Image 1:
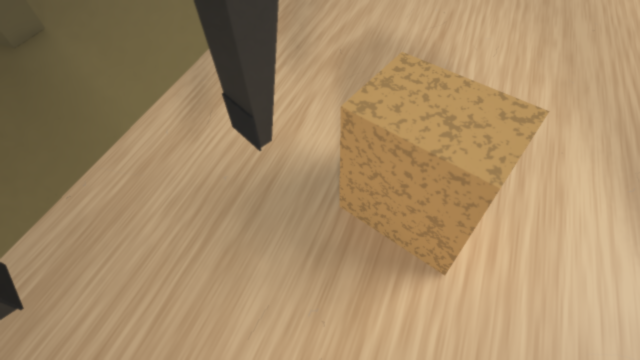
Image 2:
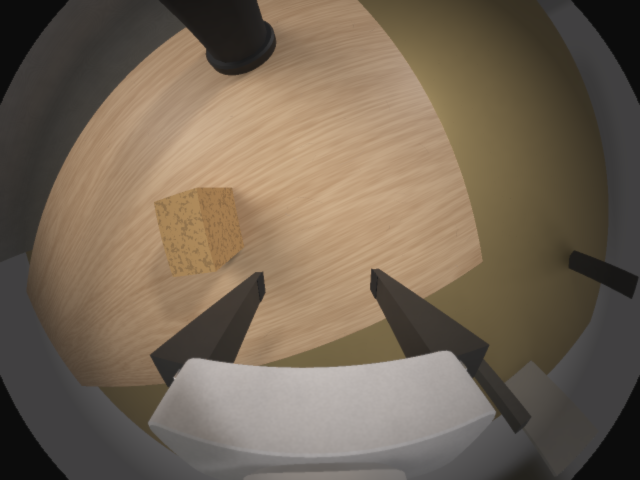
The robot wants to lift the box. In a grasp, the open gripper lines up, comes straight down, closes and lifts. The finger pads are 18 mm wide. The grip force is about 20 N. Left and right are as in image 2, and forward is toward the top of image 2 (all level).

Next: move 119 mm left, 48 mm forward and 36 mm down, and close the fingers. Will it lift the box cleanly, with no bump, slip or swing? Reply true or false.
true
